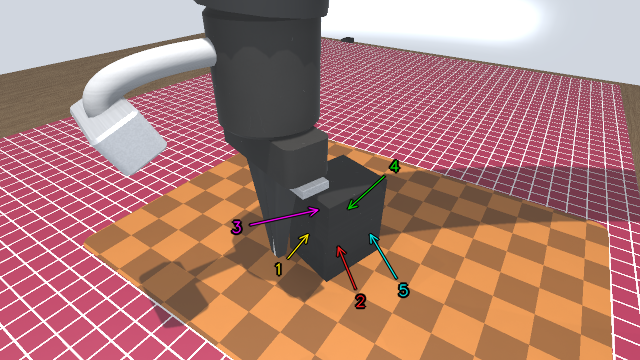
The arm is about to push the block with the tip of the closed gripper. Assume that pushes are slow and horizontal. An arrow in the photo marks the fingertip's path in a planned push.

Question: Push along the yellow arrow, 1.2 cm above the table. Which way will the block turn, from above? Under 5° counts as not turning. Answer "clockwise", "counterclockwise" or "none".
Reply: clockwise
